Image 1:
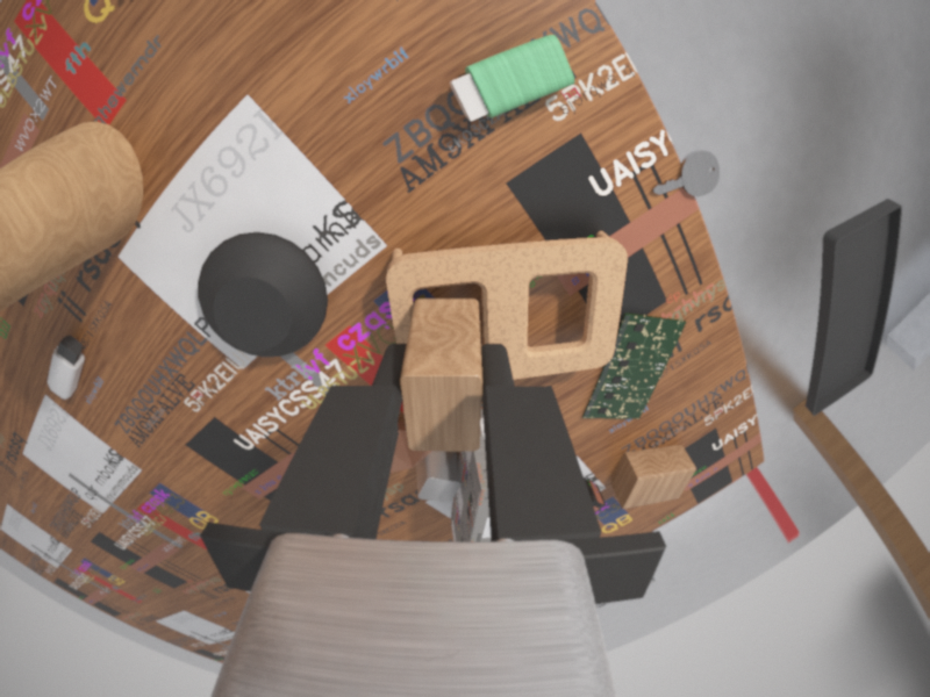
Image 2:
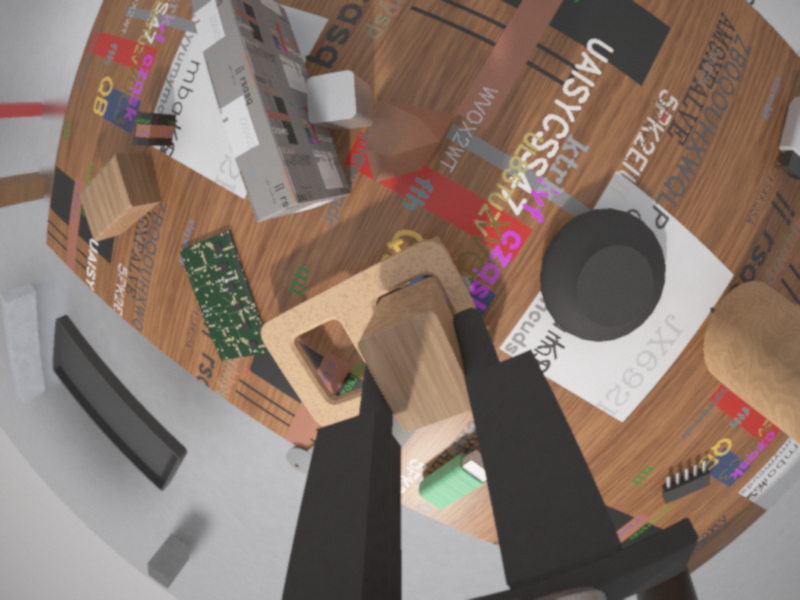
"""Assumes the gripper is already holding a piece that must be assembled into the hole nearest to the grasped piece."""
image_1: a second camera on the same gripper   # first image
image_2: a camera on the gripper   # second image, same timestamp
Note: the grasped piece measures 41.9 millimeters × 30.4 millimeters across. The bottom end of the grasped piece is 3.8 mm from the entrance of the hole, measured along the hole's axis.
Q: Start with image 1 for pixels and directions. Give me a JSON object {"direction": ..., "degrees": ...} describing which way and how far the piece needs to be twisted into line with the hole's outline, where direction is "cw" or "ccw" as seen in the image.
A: {"direction": "ccw", "degrees": 3.1}
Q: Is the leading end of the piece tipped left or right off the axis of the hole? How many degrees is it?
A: 7.4° right
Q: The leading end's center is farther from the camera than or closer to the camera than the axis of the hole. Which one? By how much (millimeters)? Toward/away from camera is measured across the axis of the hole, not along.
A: 1.3 mm farther
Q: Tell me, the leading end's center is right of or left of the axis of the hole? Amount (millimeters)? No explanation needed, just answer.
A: 2.3 mm left
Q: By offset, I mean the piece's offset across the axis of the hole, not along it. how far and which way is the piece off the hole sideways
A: 2.3 mm left
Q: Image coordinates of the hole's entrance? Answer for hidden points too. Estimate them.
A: [450, 328]
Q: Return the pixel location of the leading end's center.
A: [447, 335]
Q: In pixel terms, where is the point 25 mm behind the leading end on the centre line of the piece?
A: [445, 366]
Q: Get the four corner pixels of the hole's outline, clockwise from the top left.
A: [410, 291], [483, 283], [485, 360], [421, 368]
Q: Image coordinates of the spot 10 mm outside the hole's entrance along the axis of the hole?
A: [452, 339]
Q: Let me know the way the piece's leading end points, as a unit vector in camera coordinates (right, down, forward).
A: [0.00, -0.58, 0.81]
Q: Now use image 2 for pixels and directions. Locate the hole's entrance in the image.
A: [421, 325]
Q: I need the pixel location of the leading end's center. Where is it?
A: [423, 324]
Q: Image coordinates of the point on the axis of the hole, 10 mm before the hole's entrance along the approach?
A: [418, 333]
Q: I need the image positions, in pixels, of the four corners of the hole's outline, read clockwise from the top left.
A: [371, 300], [431, 272], [471, 350], [413, 373]
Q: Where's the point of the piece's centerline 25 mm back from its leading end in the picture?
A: [421, 343]
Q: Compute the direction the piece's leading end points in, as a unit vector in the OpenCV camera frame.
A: [0.09, -0.26, 0.96]
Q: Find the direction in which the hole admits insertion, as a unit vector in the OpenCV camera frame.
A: [0.20, -0.32, 0.93]
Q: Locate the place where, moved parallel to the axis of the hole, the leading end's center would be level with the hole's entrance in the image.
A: [424, 321]
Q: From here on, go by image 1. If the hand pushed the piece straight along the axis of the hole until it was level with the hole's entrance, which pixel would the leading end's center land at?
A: [446, 331]
